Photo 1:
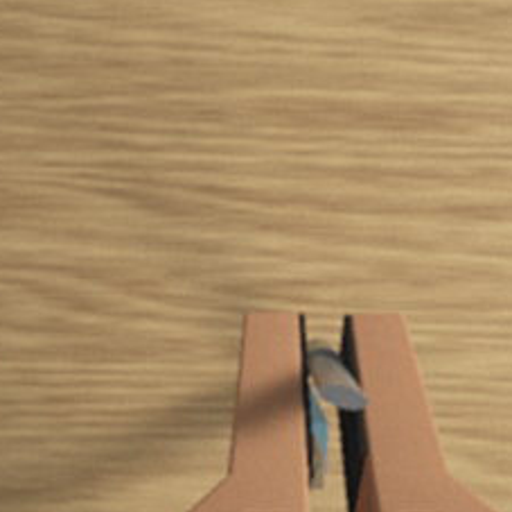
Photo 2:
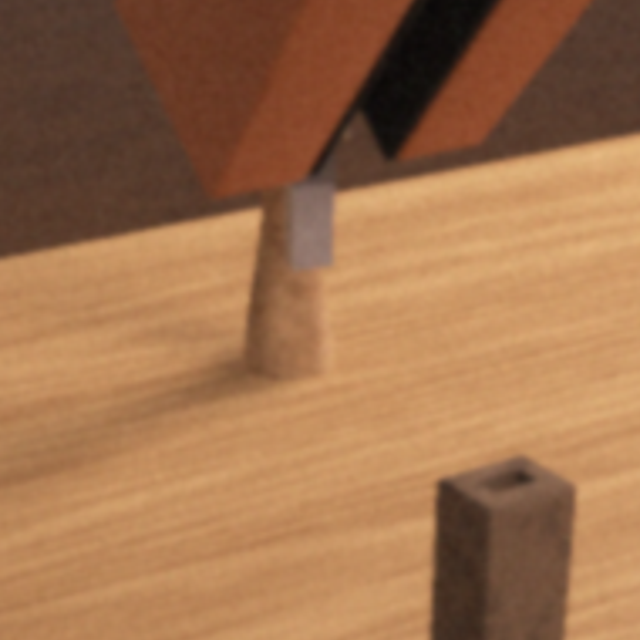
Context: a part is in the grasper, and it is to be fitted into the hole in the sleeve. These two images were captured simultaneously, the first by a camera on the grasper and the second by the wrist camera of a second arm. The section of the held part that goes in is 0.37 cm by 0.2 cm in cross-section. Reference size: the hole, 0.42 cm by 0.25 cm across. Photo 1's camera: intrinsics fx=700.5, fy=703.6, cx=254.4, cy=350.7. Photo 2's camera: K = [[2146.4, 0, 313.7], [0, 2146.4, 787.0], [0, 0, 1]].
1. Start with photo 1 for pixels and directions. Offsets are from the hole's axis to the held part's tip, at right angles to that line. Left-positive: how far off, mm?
-0.7 mm
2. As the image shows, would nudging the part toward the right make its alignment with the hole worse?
Yes
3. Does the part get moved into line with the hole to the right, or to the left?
left
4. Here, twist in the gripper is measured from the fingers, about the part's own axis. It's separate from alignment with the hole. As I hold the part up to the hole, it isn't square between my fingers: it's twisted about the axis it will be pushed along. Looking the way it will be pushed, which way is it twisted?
Clockwise
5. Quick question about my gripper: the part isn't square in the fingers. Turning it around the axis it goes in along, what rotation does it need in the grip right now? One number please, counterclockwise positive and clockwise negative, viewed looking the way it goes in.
15°
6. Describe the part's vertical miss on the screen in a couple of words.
Too far up
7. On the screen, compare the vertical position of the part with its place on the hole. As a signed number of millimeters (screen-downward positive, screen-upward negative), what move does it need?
+29.1 mm
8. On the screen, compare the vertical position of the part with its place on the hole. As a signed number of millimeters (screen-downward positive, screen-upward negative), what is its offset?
-29.1 mm
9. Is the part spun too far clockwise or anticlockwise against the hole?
clockwise
